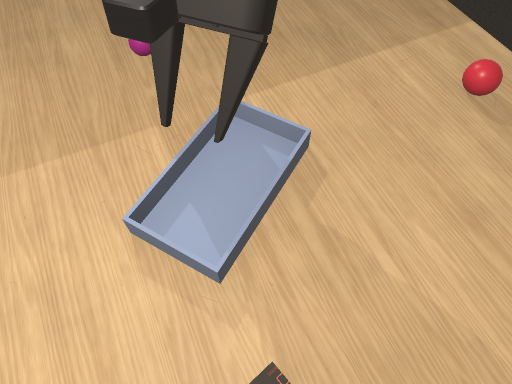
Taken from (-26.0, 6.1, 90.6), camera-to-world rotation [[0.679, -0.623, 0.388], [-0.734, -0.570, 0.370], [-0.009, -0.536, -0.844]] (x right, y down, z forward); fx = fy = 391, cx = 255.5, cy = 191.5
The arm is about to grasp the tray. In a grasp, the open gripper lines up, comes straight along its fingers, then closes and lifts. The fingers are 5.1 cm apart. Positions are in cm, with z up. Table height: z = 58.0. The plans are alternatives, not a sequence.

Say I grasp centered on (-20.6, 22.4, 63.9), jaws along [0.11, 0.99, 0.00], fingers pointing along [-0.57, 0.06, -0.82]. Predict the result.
The fingers miss it, and close on air.

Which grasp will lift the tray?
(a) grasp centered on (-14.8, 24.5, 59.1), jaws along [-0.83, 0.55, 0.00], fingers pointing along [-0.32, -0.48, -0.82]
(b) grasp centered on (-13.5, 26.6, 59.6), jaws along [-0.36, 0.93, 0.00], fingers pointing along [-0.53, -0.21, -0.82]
(b)

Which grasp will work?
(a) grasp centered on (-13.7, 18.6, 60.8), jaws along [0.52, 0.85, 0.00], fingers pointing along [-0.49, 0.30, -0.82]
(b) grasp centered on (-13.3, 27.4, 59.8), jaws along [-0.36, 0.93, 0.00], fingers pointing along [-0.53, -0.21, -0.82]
(b)

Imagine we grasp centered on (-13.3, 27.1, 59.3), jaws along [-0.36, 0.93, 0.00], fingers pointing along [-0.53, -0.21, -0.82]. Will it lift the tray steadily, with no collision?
Yes.

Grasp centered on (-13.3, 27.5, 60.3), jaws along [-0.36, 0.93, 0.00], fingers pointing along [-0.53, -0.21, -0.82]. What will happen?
It's held firmly, and lifts cleanly.

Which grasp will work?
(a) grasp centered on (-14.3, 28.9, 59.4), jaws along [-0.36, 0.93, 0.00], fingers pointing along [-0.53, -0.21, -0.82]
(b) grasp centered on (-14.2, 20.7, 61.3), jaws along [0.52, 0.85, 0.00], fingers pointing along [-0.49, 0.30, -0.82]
(a)
